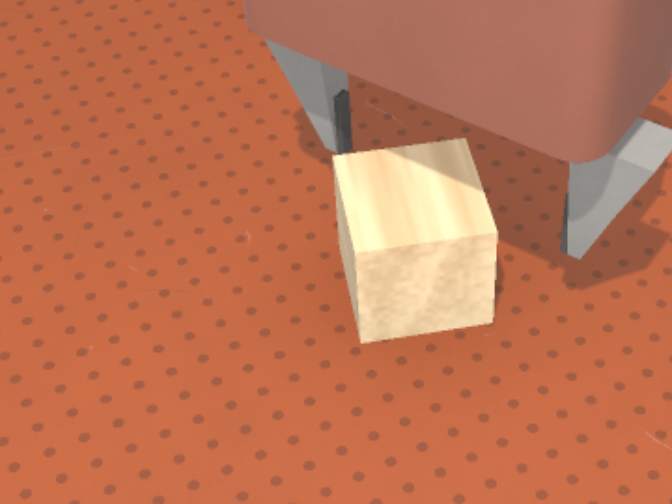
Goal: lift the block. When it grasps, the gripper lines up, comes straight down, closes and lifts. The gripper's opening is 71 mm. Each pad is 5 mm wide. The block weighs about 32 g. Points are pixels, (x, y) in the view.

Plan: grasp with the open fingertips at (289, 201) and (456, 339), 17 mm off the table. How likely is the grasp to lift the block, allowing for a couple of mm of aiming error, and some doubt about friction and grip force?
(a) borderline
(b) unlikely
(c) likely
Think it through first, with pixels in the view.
Way in: clear.
The fingers overlap it by 19 mm from their tips.
They meet a corner or a slope.
That's too steep for friction to hold.
Answer: b
